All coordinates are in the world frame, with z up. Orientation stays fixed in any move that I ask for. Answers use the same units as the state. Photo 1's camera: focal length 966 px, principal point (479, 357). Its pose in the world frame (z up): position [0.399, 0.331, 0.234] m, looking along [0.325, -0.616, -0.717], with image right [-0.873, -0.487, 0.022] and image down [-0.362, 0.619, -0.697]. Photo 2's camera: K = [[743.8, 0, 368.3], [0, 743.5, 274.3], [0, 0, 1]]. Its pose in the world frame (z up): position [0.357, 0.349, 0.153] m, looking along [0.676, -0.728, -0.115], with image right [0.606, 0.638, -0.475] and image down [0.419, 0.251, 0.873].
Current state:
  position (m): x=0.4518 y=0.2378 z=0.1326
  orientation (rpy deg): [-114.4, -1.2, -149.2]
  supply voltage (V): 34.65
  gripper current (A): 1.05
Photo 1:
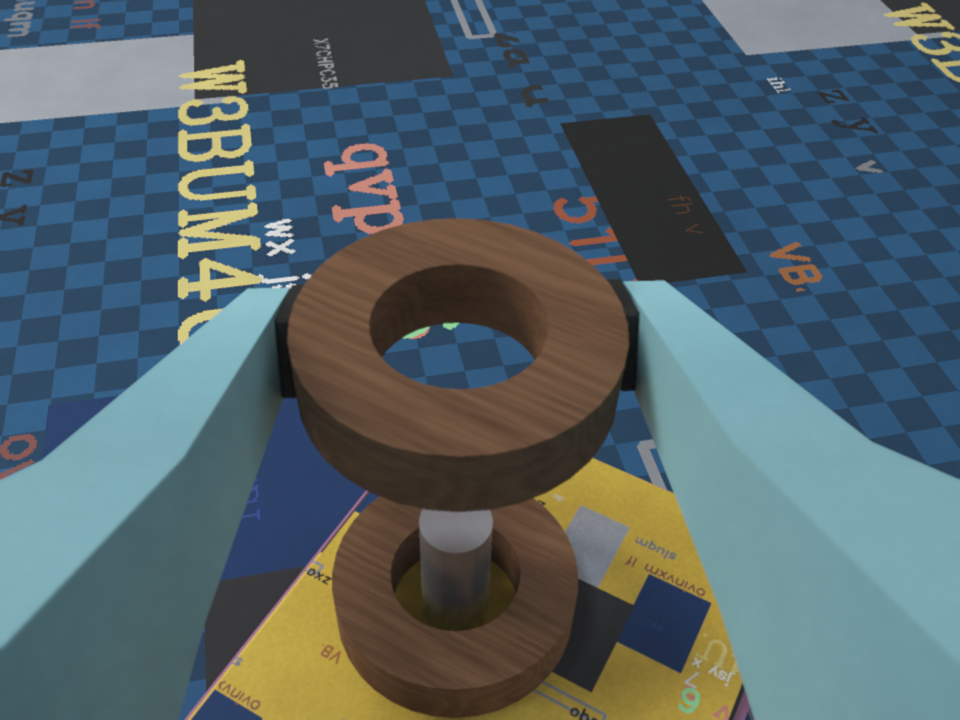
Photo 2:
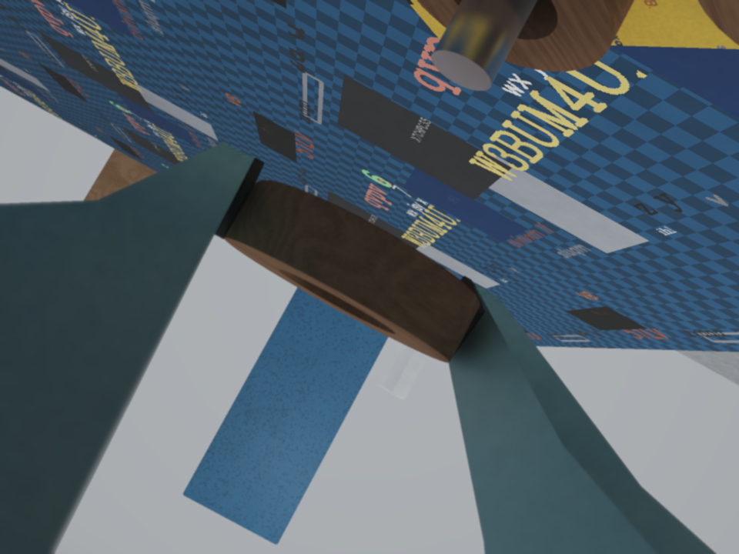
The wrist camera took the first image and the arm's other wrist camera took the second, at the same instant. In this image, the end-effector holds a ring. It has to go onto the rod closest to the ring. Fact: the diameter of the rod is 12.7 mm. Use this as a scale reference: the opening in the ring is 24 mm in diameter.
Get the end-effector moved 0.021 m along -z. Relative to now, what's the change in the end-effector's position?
x=0.0000 y=0.0000 z=-0.0210
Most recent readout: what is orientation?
[-114.4, -1.2, -149.2]
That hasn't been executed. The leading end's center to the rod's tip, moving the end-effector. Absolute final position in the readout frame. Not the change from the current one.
x=0.4531 y=0.2357 z=0.0943
